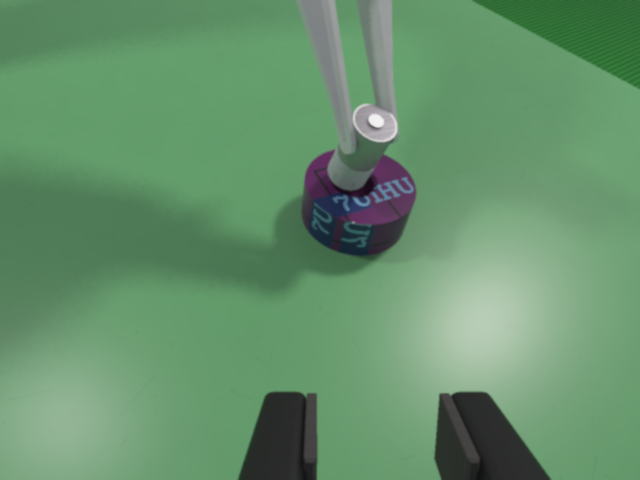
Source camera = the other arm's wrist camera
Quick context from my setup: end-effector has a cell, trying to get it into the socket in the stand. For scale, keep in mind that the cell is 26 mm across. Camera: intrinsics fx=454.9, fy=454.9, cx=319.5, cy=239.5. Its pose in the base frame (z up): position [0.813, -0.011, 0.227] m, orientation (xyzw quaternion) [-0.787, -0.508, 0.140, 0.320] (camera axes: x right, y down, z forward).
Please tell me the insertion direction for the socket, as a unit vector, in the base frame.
[0.00, 0.00, -1.00]

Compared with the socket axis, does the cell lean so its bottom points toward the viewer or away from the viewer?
Away

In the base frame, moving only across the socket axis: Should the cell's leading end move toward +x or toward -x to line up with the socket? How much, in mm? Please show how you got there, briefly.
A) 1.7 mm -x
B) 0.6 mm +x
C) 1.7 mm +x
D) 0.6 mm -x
Move to the right ≈ 5.4 mm, along [0.60, 0.80, 0.00]
Move away from the viewer ≈ 1.9 mm, along [-0.80, 0.60, 0.00]
x: 5.4 × 0.6 + 1.9 × -0.8 = 1.7 mm
Answer: C

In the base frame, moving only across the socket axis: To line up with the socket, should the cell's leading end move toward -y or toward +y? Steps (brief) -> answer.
Move to the right ≈ 5.4 mm, along [0.60, 0.80, 0.00]
Move away from the viewer ≈ 1.9 mm, along [-0.80, 0.60, 0.00]
y: 5.4 × 0.8 + 1.9 × 0.6 = 5.5 mm
Answer: +y

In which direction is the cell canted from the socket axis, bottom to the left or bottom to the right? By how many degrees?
Left, 11°

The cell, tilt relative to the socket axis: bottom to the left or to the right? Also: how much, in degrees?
Left, 11°

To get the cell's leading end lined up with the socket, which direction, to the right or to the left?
Right

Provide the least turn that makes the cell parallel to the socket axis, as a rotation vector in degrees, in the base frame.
[2, -17, 0]

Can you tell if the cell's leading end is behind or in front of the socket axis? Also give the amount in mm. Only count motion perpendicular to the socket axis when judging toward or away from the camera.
In front, 1.9 mm

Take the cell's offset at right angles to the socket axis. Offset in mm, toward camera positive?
1.9 mm
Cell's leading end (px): (347, 173)
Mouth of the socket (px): (354, 180)
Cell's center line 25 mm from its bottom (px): (360, 149)
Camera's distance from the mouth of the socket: 30.0 cm
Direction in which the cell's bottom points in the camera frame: [-0.26, 0.43, 0.87]
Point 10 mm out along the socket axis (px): (356, 168)
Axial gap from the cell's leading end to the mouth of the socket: 6.7 mm
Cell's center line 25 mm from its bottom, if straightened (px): (353, 141)
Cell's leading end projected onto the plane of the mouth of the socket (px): (345, 180)
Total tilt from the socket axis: 17°
